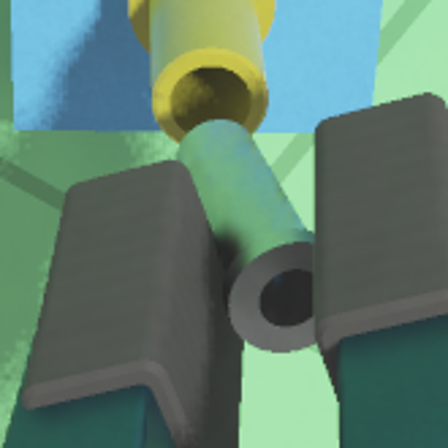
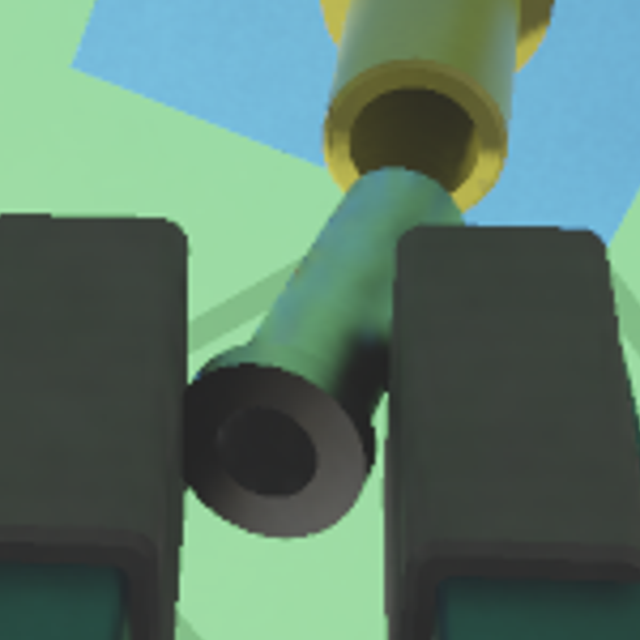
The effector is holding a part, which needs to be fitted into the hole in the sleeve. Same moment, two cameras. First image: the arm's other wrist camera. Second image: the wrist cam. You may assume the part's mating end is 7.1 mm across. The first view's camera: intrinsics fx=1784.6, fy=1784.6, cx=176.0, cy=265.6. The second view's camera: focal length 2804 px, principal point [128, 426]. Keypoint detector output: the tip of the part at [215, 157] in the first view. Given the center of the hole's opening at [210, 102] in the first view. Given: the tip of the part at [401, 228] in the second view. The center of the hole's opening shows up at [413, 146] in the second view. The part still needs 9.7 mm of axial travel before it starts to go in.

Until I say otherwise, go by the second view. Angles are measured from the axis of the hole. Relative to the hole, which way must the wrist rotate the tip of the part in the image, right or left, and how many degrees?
Left, 12 degrees
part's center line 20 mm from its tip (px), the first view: [279, 275]
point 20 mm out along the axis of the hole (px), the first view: [221, 220]
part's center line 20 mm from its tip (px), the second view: [288, 415]
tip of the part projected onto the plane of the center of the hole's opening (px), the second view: [414, 144]
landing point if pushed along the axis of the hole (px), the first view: [211, 104]
